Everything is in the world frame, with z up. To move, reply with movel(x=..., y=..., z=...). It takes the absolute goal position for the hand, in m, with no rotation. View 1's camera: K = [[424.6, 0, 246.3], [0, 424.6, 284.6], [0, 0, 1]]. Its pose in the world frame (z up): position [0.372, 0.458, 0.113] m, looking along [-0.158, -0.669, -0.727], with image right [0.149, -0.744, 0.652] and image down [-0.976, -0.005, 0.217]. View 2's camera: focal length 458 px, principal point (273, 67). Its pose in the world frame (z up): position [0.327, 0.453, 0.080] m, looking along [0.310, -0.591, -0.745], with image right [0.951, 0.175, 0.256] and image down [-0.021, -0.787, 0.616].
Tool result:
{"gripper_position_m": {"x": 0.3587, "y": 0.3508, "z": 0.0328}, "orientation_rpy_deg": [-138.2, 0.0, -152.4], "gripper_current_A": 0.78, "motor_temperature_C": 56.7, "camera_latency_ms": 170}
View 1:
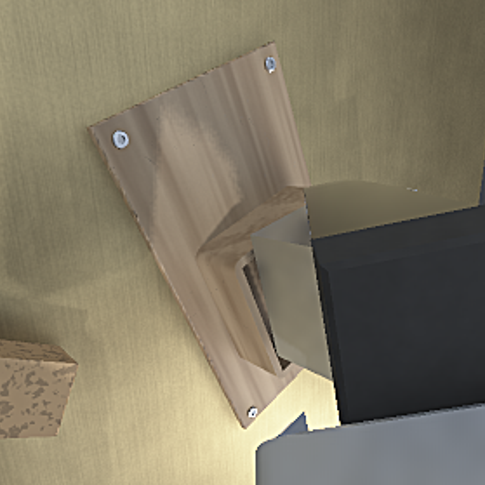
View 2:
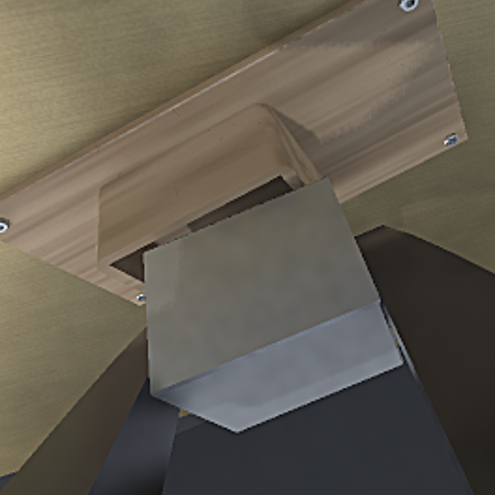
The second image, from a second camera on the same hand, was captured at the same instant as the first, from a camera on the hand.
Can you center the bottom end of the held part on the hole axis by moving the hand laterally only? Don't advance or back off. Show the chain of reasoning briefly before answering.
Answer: Now at {"x": 0.3587, "y": 0.3508, "z": 0.0328}
Move by {"x": -0.0056, "y": -0.0025, "z": 0.0000}
x: 0.3587 - 0.0056 = 0.3531
y: 0.3508 - 0.0025 = 0.3483
z: 0.0328 + 0.0000 = 0.0328
=> movel(x=0.3531, y=0.3483, z=0.0328)
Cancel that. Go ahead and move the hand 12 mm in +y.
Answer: movel(x=0.3587, y=0.3628, z=0.0328)
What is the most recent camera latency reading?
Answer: 170 ms
